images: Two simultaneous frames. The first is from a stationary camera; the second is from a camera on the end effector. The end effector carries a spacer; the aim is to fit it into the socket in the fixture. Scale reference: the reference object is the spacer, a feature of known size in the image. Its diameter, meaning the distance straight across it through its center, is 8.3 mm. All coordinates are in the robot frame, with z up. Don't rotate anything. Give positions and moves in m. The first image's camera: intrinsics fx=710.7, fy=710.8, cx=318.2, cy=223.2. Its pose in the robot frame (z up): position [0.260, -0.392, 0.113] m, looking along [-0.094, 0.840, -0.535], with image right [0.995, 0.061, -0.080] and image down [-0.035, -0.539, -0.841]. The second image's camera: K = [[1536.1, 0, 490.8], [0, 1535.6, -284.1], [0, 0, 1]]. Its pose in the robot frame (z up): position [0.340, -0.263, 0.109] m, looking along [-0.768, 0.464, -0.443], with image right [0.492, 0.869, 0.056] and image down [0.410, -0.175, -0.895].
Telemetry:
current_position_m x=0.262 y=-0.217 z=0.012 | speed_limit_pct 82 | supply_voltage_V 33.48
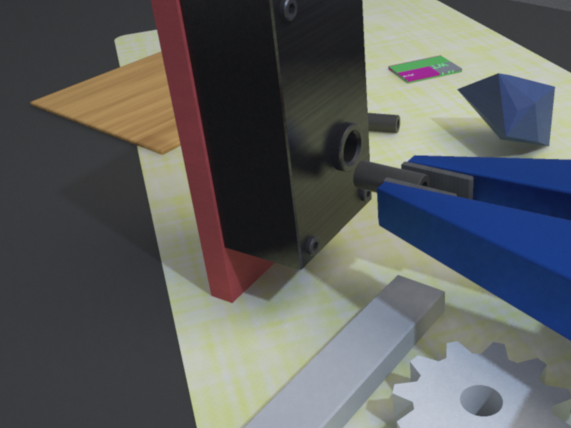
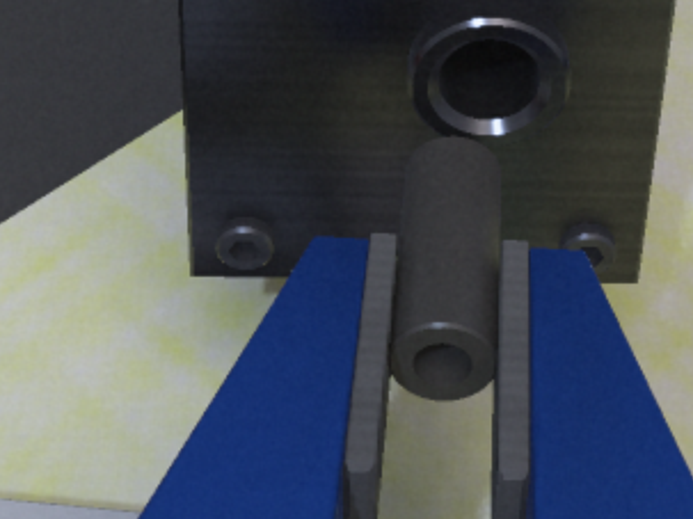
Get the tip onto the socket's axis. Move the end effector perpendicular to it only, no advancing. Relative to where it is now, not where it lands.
x=0.001 y=0.003 z=0.006
